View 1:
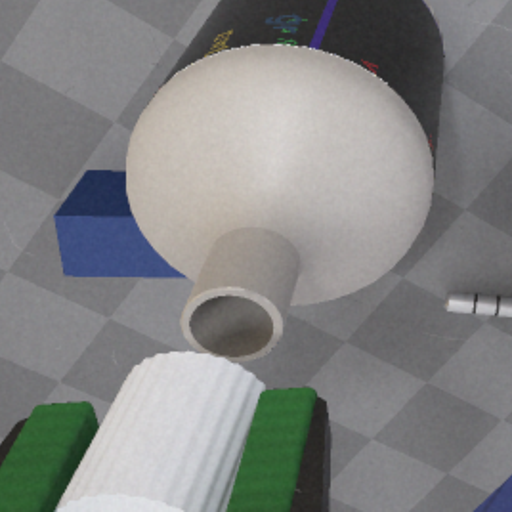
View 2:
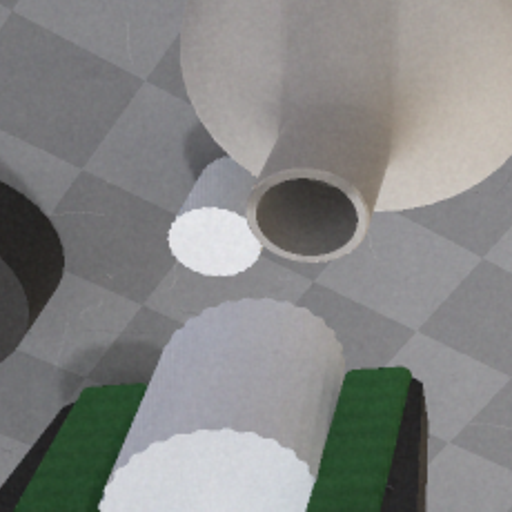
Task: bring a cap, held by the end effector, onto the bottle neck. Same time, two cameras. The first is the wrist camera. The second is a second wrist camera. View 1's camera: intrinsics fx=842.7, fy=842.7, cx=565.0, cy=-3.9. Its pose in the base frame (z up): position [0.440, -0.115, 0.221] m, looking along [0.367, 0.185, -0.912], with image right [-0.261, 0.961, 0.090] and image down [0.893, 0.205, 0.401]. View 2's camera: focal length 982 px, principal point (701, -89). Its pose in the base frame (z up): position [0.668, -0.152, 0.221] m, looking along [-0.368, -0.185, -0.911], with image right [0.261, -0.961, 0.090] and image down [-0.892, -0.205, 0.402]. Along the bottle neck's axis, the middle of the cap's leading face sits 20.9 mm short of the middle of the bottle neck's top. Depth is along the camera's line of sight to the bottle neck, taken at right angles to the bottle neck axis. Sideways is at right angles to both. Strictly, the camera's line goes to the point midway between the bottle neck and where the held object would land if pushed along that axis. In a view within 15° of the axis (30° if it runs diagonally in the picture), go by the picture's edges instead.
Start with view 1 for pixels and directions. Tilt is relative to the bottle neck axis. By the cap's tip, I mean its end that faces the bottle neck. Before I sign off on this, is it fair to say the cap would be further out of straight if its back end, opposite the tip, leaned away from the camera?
Yes

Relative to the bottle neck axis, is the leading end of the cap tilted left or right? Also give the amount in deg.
right, 4 degrees

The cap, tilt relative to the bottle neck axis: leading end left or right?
right

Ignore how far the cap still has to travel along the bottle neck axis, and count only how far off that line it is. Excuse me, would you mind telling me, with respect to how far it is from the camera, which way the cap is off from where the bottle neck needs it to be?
Too near the camera

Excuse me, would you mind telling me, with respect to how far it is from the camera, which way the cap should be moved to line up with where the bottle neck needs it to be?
Farther from the camera
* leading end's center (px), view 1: (200, 400)
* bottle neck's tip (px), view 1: (231, 326)
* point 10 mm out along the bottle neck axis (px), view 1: (215, 372)
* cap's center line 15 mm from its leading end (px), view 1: (156, 501)
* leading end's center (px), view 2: (254, 369)
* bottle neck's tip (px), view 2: (307, 217)
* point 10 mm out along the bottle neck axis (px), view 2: (286, 268)
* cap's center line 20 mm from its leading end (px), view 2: (213, 506)
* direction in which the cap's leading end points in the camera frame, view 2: [-0.20, -0.31, 0.93]
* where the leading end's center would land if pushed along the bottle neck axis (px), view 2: (300, 252)
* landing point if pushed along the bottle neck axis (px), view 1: (237, 298)
